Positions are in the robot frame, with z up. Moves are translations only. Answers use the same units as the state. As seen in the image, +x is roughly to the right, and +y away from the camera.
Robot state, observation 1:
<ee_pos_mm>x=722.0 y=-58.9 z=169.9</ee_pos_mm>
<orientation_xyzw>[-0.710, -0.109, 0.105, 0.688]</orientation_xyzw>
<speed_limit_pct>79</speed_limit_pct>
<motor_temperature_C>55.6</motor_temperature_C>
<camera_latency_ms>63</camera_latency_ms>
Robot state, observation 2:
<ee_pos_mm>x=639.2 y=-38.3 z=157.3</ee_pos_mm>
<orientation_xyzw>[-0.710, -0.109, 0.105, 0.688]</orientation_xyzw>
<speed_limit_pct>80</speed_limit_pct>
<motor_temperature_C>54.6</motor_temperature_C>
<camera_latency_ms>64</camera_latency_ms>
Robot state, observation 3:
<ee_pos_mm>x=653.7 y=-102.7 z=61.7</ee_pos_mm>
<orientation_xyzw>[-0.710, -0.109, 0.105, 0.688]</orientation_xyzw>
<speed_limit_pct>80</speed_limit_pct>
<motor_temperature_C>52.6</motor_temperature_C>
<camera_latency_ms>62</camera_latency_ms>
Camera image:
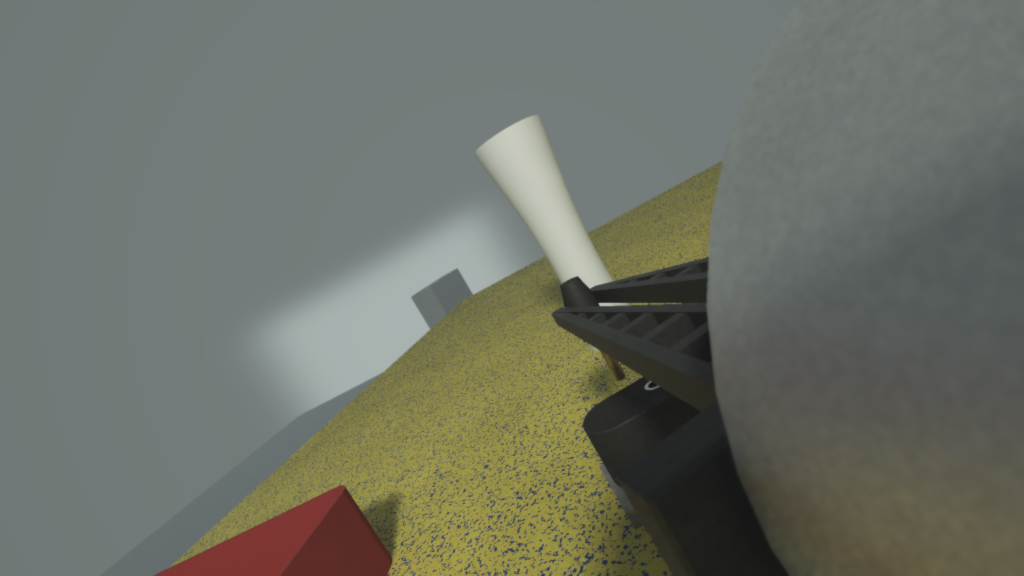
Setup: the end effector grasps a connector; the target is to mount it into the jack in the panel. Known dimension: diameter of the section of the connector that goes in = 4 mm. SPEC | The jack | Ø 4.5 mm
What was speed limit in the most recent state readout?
80%
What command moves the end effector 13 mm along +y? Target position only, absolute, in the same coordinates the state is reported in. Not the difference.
x=653.7 y=-89.7 z=61.7
